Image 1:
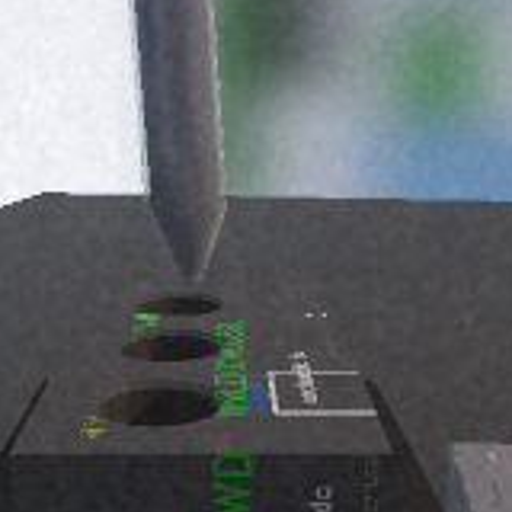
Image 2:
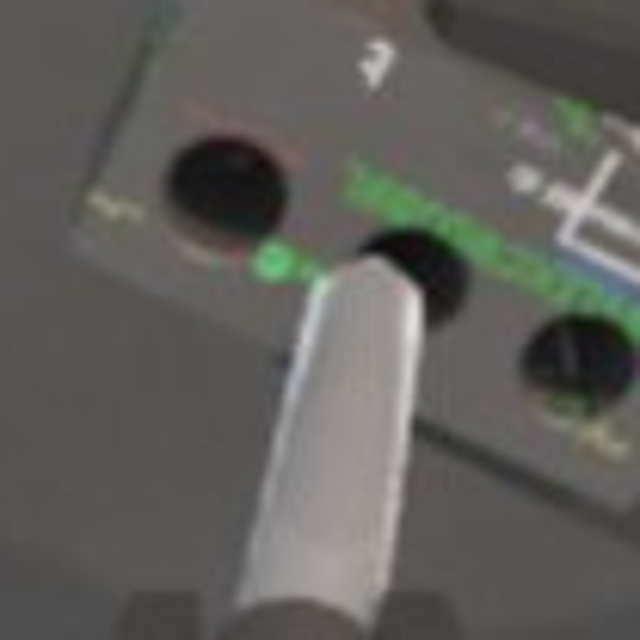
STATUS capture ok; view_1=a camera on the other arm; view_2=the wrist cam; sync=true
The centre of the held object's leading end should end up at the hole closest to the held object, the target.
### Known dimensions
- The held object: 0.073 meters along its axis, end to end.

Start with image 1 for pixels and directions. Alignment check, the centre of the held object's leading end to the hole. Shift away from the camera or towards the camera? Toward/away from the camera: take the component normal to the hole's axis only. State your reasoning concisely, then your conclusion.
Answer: Image 1: tip at (191, 281), hole at (169, 344)
Image 2: tip at (372, 269), hole at (407, 287)
Let g be the gap along the axis, d the offset away from image 1's camera, and s the offset to the right in image 1
s ≈ 2.7 mm
In image 1 it looks 7.6 mm out along the axis: 0.96 g + 0.29 d = 7.6
In image 2 it looks -3.0 mm across the axis (right is positive): -0.85 d + 0.52 s = -3.0
Solving: g = 6.4 mm, d = 5.2 mm
Answer: Towards

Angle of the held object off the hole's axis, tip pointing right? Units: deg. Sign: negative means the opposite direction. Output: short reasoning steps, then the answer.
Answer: Tip at (191, 281)
30 mm back along its center line: (172, 26)
If it were straight, that would be at (189, 23)
The difference has a component of 17.0 px left
At about 8.72 px/mm, that's 17.0 / 8.72 = 1.9 mm
Its back end leans asin(1.9 / 30) = 4° that way, so its tip points right
Answer: 4

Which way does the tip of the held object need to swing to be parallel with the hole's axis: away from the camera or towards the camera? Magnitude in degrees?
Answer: Away, 5°
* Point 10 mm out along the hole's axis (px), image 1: (168, 261)
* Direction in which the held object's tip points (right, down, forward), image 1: [0.07, 0.98, 0.19]
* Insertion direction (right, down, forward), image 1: [0.00, 0.97, 0.26]
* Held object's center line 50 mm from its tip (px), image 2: (316, 575)
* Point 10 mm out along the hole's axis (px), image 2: (411, 332)
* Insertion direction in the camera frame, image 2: [0.01, -0.51, 0.86]
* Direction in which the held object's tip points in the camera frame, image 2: [0.11, -0.53, 0.84]
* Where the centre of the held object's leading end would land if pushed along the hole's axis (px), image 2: (370, 242)
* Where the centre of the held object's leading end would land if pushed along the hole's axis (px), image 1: (192, 332)

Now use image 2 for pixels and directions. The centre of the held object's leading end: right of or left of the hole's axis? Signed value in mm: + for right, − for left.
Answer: -3.1

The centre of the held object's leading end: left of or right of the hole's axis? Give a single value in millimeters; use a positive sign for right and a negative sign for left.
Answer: -3.1
